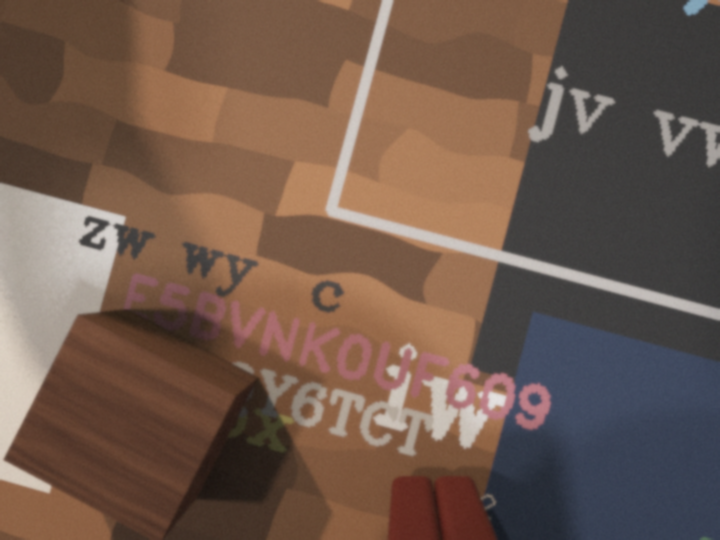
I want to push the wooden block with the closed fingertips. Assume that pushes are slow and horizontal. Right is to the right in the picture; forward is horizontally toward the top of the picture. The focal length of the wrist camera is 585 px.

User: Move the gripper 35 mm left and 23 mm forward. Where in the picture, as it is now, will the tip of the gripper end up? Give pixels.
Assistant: [239, 373]

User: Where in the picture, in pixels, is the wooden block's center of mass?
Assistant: [141, 414]

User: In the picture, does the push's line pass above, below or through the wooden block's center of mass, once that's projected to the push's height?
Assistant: Above it

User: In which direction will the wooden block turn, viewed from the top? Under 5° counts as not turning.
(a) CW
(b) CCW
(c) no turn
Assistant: b

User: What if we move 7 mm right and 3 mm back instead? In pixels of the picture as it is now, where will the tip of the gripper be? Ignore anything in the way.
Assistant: [471, 521]
